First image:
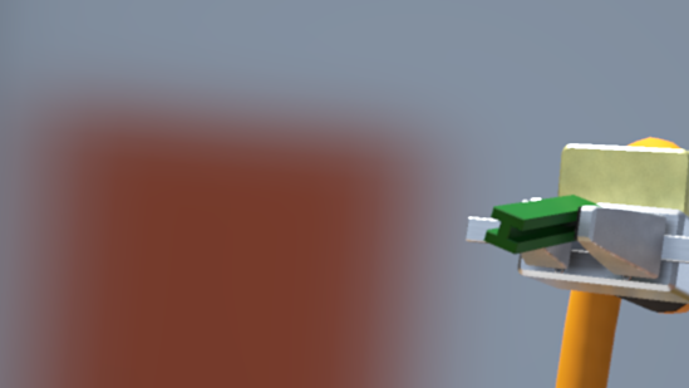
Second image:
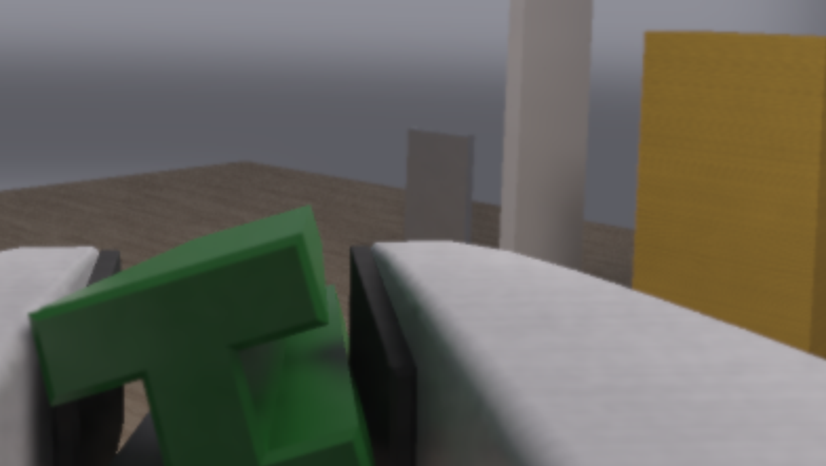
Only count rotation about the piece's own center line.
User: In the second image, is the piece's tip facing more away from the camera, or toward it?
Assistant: Away
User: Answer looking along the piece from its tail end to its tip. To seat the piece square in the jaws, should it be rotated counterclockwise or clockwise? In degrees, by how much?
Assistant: Clockwise, 15 deg
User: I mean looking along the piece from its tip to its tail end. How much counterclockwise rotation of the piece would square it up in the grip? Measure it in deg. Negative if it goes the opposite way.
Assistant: +15
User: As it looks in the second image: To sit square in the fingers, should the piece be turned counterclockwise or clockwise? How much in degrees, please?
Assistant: Clockwise, 15 deg
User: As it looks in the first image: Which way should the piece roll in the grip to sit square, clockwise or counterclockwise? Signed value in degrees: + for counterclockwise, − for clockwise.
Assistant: +15
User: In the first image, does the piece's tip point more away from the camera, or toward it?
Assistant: Toward
